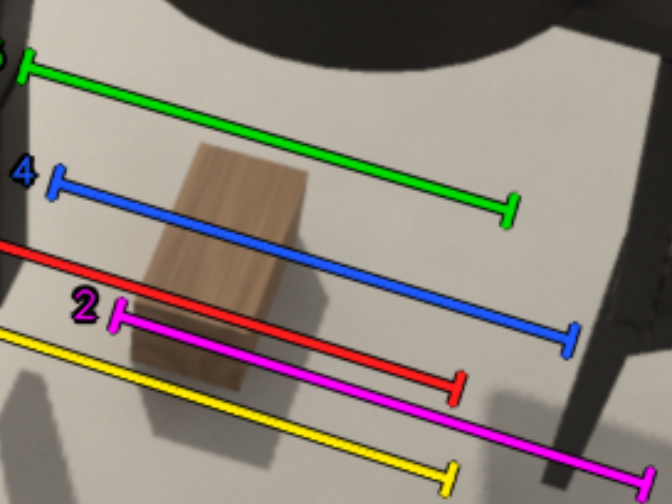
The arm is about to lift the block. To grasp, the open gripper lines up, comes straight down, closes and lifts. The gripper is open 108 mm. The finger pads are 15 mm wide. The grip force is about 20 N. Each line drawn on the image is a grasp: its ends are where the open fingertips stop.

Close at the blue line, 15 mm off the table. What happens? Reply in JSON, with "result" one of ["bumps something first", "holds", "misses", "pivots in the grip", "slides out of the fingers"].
{"result": "holds"}
